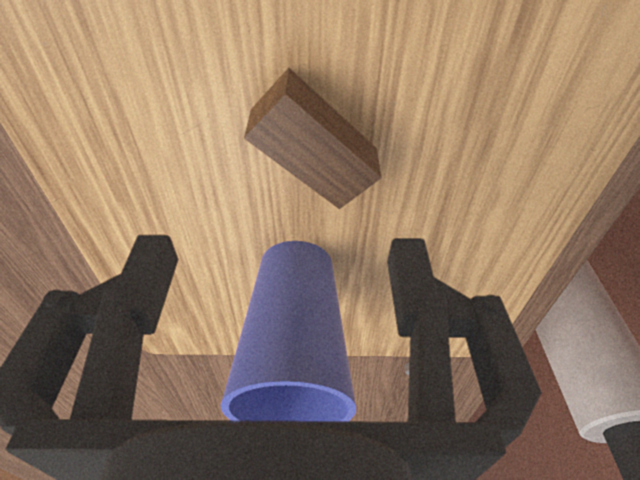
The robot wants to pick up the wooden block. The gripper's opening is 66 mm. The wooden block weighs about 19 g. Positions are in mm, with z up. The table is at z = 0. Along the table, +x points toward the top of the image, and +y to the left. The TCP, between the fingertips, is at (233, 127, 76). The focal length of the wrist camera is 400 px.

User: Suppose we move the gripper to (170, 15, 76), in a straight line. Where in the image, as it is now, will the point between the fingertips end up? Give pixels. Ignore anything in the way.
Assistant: (556, 348)

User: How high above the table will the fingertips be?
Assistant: 76 mm

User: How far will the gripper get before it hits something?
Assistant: All the way

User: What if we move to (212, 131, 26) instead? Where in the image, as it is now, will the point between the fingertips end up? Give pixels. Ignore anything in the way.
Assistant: (283, 195)

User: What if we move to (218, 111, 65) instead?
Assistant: (331, 253)

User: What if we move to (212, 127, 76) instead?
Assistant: (286, 289)
